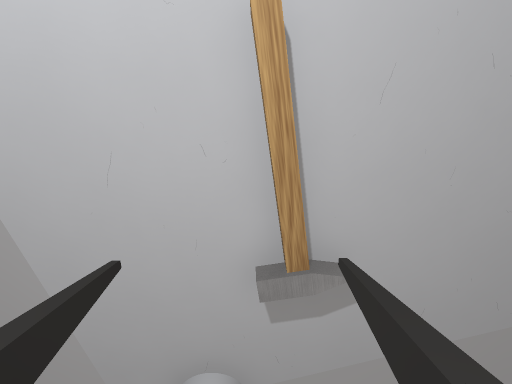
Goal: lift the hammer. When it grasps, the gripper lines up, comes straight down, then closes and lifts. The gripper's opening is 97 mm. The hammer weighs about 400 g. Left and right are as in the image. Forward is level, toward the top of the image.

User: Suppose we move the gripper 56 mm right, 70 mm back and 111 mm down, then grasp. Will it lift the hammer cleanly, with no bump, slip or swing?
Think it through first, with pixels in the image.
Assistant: Open fingertips: (249, 262) and (346, 260)
Their height above the table: 9 mm
Way in: clear.
The fingers overlap it by 10 mm from their tips.
Width at the pads: 27 mm
Once gripped, the pads press on it about 5° from head-on.
Weight: about 400 g
Center of mass: (293, 263), 1 mm horizontally from the middle of where it's gripped
The pads can hold that.
Answer: Yes.
